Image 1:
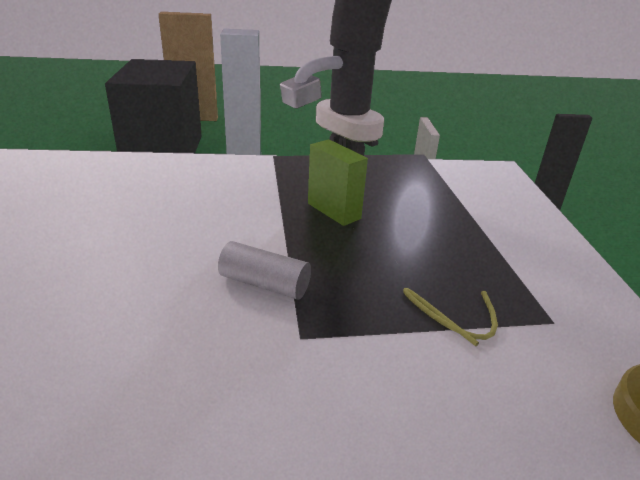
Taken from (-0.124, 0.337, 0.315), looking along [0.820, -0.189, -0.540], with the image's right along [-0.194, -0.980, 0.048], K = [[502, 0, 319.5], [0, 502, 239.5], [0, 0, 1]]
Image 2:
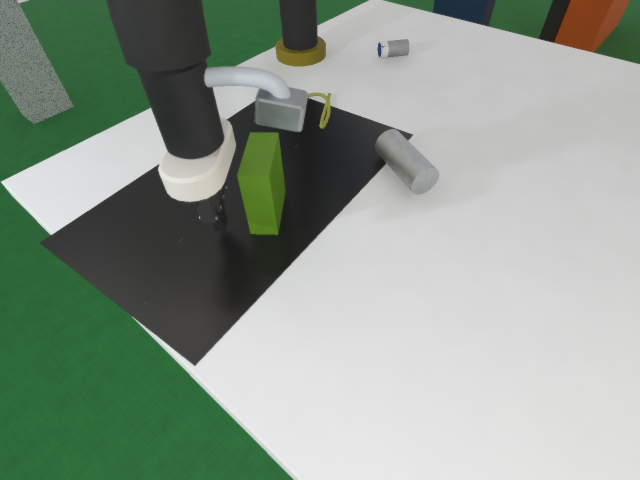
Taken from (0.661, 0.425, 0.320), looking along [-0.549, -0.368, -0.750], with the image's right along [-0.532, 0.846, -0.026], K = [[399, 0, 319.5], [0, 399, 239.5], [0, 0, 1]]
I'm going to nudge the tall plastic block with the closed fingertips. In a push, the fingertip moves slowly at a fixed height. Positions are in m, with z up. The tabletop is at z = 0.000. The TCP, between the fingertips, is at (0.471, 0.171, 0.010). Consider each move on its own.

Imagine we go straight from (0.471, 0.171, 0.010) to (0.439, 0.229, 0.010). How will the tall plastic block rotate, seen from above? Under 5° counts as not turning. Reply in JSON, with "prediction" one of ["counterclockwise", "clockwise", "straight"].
{"prediction": "counterclockwise"}

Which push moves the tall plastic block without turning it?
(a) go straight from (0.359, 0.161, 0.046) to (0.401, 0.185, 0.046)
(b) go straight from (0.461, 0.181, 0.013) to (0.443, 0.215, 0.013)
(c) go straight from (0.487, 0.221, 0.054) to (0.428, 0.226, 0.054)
(a)

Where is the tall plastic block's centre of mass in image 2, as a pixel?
(264, 184)
